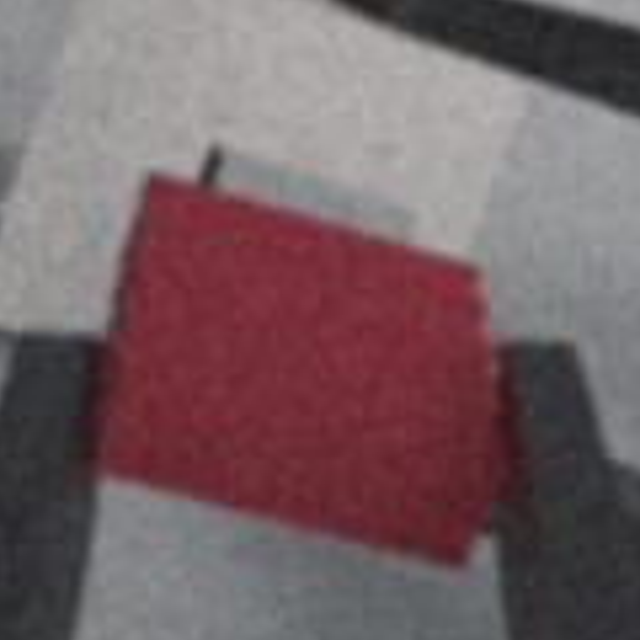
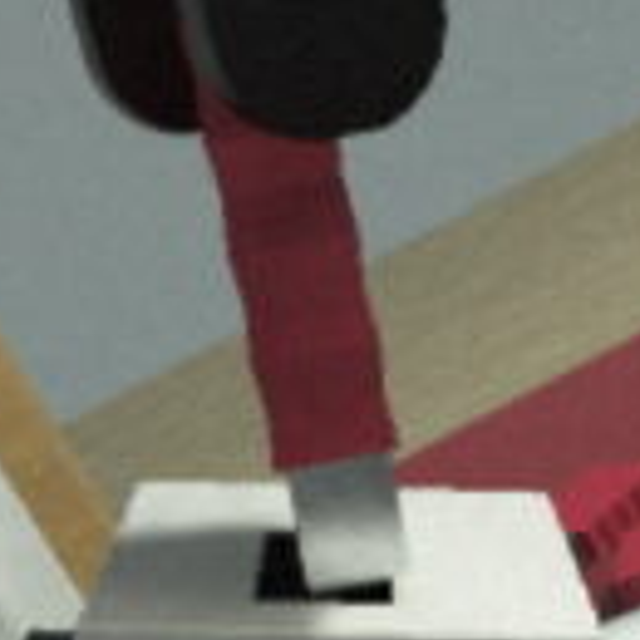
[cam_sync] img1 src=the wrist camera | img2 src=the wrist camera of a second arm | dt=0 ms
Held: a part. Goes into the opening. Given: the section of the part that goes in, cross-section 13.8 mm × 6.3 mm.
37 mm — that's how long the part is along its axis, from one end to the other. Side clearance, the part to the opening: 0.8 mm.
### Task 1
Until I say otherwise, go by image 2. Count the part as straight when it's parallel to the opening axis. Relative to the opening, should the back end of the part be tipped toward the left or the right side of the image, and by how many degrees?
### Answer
Toward the right side, 13 degrees
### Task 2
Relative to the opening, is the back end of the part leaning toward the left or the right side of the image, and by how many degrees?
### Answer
Toward the left side, 13 degrees
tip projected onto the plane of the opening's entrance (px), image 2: [355, 565]
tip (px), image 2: [355, 553]
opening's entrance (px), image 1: [294, 232]
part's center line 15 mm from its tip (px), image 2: [309, 321]
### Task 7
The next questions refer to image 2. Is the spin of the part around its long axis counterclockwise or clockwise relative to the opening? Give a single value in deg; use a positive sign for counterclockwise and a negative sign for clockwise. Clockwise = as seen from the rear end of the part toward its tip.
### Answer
3
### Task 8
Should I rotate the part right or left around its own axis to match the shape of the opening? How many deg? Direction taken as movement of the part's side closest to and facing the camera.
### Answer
3° left
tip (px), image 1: [303, 211]
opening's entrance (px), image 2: [325, 565]
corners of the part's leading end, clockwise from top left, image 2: [306, 534], [394, 516], [410, 573], [312, 593]
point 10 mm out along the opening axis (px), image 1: [302, 264]
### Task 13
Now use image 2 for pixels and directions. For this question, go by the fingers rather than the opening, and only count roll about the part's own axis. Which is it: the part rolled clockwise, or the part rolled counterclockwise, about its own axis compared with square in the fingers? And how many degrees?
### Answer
16° clockwise
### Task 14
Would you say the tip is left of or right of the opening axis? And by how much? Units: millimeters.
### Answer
2 mm right
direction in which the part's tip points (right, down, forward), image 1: [-0.05, -0.38, 0.92]
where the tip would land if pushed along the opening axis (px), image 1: [303, 209]
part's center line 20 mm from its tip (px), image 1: [300, 338]
